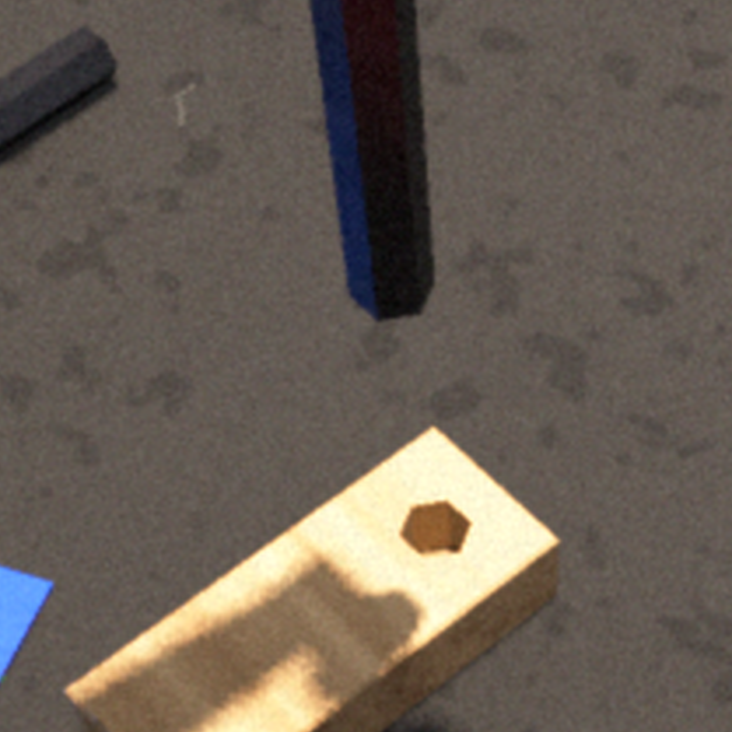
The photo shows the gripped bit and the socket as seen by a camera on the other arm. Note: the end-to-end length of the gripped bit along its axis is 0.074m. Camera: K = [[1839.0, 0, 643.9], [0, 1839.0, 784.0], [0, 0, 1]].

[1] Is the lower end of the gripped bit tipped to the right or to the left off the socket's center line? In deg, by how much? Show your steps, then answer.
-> Lower end at [392, 292]
20 mm back along its center line: [373, 109]
If it were straight, that would be at [373, 109]
The difference has a component of 0.0 px to the left
At about 13.47 px/mm, that's 0.0 / 13.47 = 0.0 mm
Its top leans asin(0.0 / 20) = 0° that way
Answer: 0 deg
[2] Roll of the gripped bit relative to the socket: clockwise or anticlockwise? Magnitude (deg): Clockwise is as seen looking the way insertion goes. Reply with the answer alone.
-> 0 deg
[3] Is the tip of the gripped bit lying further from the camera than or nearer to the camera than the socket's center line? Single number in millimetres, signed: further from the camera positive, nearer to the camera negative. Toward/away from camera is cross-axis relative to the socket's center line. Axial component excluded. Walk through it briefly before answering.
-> Lower end at [392, 292], socket at [435, 529]
Gap along the axis ≈ 44.3 mm
Pushed straight in, it lands at [421, 579]
Its miss has a component of 49.1 px nearer to the camera
Scale that way ≈ 7.85 px/mm
Offset = 49.1 / 7.85 = 6.3 mm
Answer: -6.3
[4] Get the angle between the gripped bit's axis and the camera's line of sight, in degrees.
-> 42 deg
